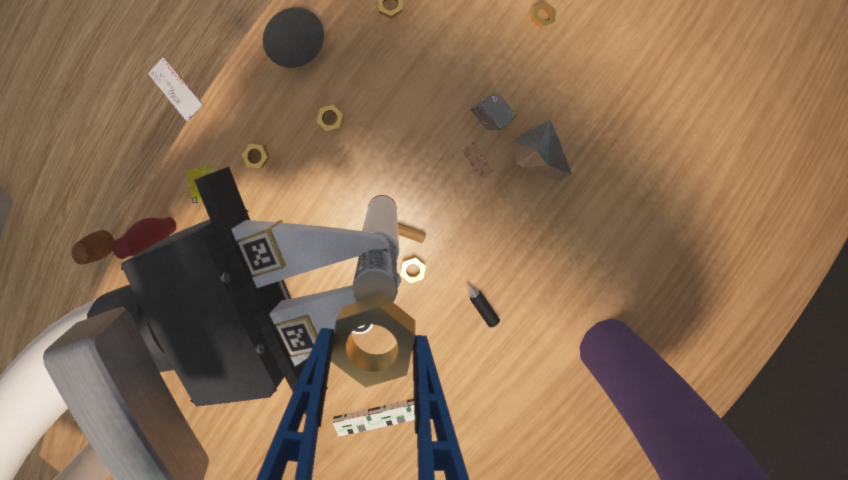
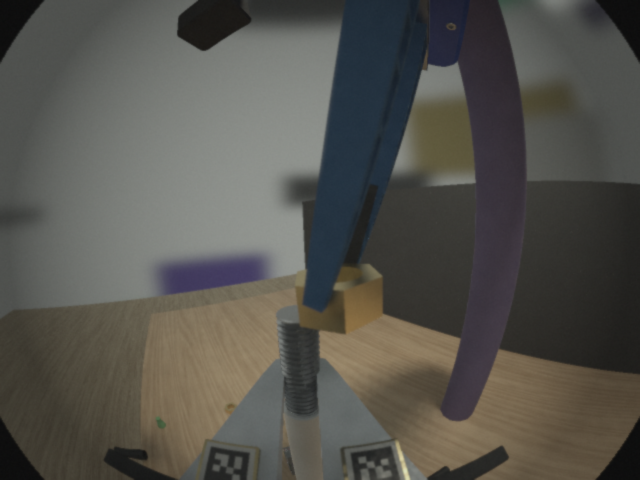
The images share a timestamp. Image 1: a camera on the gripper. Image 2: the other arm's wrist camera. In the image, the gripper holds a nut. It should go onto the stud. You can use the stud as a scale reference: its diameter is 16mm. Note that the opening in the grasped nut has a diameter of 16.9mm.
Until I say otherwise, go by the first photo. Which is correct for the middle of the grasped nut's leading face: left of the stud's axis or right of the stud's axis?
Right
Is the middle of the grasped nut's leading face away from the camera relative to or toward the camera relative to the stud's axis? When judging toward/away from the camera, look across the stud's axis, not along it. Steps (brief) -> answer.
The first photo: leading end at [375, 332], stud at [374, 290]
The second photo: leading end at [338, 312], stud at [297, 312]
Let g be the gap along the axis, d the offset away from the first photo's camera, and s the offset to the right in the first photo
s ≈ 1.3 mm
In the first photo it looks 14.6 mm out along the axis: 0.36 g + 0.93 d - 0.01 s = 14.6
In the second photo it looks -0.7 mm out along the axis: 0.91 g - 0.19 d + 0.36 s = -0.7
Solving: g = 1.8 mm, d = 15.0 mm
Answer: Away
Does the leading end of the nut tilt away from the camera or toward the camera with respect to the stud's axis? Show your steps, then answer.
Leading end at [375, 332]
10 mm back along its center line: [372, 344]
If it were straight, that would be at [374, 345]
The difference has a component of 1.4 px toward the camera
At about 2.67 px/mm, that's 1.4 / 2.67 = 0.5 mm
Its rear end leans asin(0.5 / 10) = 3° that way, so its leading end points away from the camera
Answer: Away
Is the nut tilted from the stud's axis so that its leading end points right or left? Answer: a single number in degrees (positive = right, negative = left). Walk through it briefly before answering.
Leading end at [375, 332]
10 mm back along its center line: [372, 344]
If it were straight, that would be at [374, 345]
The difference has a component of 1.9 px left
At about 3.04 px/mm, that's 1.9 / 3.04 = 0.6 mm
Its rear end leans asin(0.6 / 10) = 3° that way, so its leading end points right
Answer: 3
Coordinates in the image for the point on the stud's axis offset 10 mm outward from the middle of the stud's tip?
[373, 301]
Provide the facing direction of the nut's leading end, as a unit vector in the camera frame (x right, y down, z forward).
[-0.01, -0.20, 0.98]
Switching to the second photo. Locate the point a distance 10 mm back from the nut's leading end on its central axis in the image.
[337, 284]
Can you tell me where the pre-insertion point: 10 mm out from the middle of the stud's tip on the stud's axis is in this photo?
[296, 286]
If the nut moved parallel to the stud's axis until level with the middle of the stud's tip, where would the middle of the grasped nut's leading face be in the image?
[338, 317]
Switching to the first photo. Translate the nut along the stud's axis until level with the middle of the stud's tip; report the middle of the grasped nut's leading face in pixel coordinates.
[375, 330]
